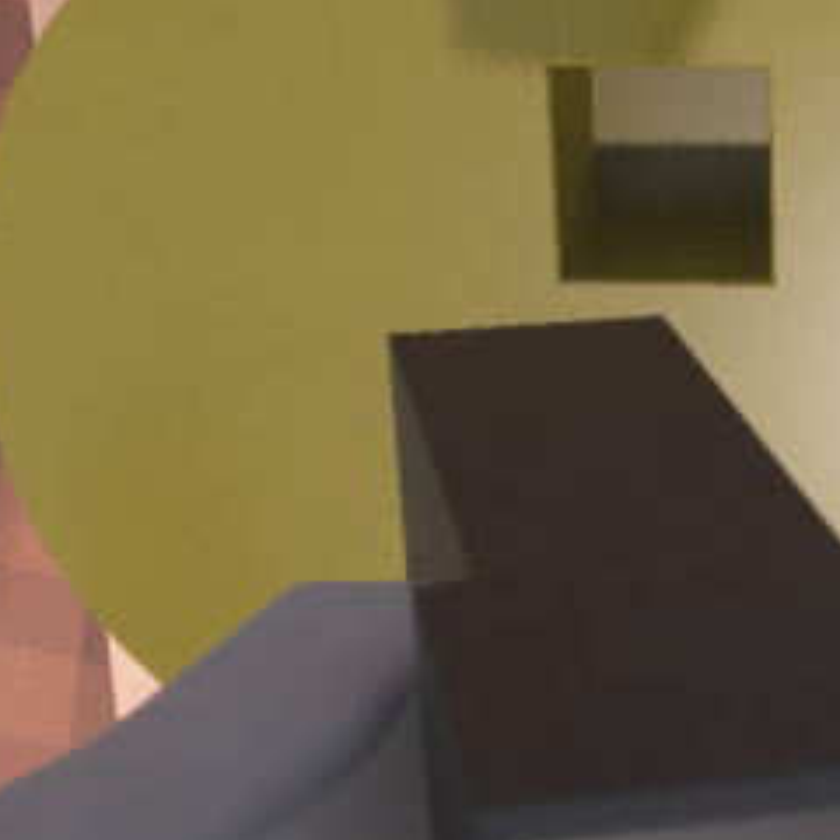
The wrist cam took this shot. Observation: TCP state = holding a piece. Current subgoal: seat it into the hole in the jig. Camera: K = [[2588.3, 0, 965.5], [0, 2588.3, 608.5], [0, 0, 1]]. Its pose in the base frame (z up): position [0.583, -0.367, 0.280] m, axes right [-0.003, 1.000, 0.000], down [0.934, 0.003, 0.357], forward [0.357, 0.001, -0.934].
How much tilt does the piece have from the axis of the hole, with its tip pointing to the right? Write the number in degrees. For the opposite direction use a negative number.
-16.4
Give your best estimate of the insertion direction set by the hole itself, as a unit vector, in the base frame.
[0.00, 0.00, -1.00]
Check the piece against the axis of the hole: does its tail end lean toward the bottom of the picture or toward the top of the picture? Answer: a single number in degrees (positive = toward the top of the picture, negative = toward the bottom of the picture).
1.0
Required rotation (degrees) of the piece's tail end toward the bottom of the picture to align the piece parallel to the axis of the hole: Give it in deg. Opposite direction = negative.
1.0
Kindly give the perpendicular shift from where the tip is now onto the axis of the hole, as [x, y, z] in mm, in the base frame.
[-4.7, 1.1, 0.0]
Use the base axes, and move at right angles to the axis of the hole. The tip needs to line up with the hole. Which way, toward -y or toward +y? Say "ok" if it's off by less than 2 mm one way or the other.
ok
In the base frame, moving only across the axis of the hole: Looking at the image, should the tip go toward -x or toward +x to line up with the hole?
-x
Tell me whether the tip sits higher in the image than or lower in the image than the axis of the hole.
Lower
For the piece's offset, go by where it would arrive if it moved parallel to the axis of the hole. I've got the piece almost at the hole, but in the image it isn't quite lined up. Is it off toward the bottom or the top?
bottom
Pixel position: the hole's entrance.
[662, 176]
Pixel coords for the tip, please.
[535, 456]
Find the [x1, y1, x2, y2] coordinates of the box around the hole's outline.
[548, 67, 772, 282]
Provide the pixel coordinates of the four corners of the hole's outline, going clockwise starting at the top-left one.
[548, 67], [767, 68], [772, 282], [560, 281]
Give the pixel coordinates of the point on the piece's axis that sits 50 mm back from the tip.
[673, 739]
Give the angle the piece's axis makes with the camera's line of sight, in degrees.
17.5°
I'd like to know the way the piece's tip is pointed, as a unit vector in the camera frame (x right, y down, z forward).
[-0.28, -0.33, 0.90]
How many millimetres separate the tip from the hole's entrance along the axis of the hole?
Hard to tell when looking along the axis: probably 52 to 77 mm. A side view would settle it.
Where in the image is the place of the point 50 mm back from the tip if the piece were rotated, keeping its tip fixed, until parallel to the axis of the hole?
[371, 774]
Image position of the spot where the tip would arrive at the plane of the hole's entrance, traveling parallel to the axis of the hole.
[652, 228]
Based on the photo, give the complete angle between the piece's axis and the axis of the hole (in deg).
16.5°
